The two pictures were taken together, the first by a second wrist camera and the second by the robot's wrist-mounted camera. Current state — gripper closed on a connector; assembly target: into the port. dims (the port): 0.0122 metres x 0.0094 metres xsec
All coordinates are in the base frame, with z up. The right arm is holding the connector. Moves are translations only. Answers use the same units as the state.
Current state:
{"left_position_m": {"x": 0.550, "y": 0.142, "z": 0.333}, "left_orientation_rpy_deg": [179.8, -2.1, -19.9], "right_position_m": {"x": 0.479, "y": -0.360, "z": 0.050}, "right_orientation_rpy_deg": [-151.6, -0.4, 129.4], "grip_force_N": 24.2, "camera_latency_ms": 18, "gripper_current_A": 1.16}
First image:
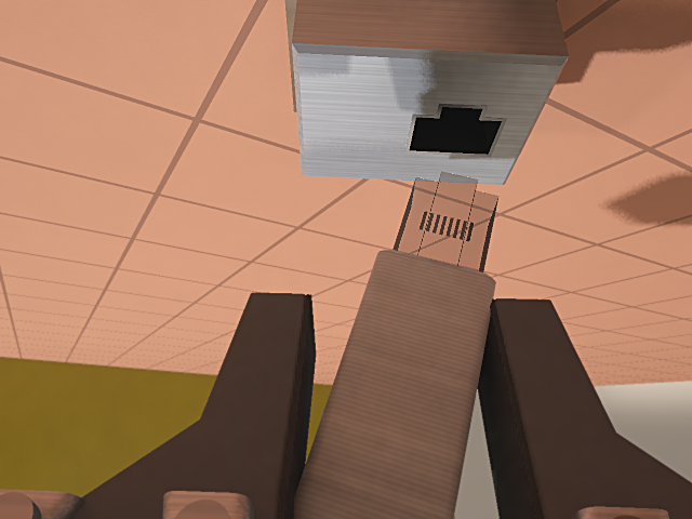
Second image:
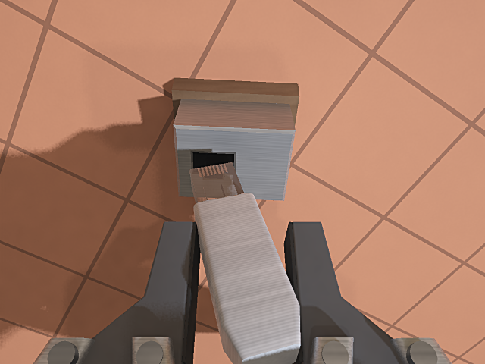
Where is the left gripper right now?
{"x": 0.550, "y": 0.142, "z": 0.333}
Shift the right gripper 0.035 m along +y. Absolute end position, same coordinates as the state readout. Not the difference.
{"x": 0.479, "y": -0.325, "z": 0.050}
